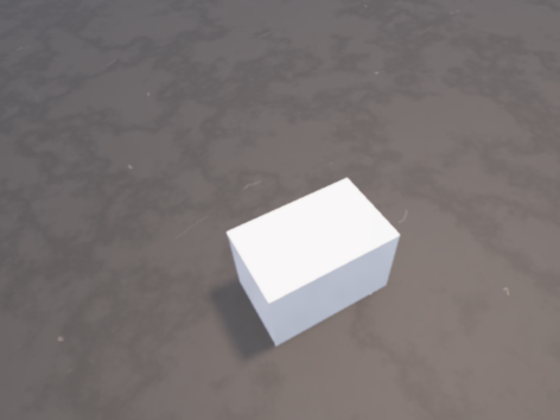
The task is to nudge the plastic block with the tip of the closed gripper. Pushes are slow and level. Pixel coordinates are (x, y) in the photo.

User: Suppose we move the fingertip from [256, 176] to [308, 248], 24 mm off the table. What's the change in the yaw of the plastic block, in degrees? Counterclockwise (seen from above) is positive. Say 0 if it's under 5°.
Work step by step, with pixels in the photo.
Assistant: In the photo, it goes mostly down.
The center of mass is at [312, 260]. Projected to the push's height, it's at [312, 253].
The push's line passes through the center of mass.
Pushing down, through the center of mass, slides it with almost no turn.
Answer: 0
